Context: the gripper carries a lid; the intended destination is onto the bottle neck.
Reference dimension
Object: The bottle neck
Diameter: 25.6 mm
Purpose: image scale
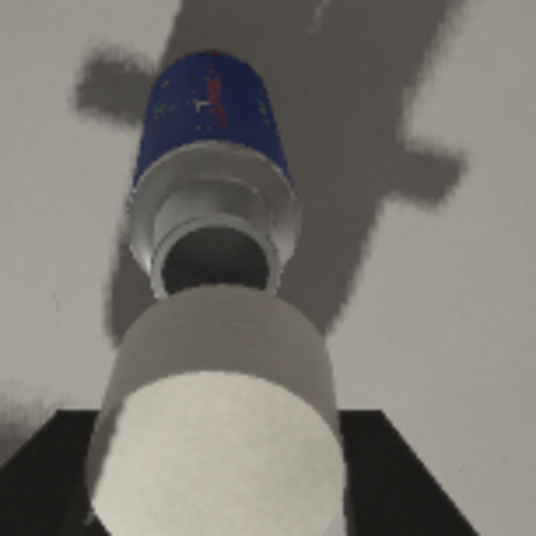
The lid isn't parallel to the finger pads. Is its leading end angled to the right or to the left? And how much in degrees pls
0 degrees
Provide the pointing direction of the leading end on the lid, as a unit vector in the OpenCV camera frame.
[0.00, -0.36, 0.93]
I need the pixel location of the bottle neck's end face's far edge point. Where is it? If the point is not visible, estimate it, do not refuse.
(218, 327)
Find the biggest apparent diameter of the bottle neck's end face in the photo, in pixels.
126 px
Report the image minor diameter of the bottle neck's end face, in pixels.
109 px
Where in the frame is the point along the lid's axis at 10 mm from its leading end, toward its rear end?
(219, 427)
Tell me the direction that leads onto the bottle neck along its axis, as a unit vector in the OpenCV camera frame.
[-0.08, -0.37, 0.92]
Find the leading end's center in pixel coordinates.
(223, 378)
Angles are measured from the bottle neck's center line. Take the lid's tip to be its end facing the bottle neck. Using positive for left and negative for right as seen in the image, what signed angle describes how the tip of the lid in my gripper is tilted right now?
-5°
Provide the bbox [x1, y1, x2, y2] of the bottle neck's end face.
[152, 217, 277, 327]
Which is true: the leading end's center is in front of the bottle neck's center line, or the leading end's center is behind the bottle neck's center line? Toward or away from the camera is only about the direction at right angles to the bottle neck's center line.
in front
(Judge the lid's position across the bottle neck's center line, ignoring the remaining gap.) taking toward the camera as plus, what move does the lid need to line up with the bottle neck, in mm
-9.2 mm
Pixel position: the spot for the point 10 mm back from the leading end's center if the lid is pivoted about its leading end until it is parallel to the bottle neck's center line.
(226, 428)
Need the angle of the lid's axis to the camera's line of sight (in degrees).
36 degrees
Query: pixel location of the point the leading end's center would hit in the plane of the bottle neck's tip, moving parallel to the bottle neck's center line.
(216, 231)
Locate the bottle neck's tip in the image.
(215, 273)
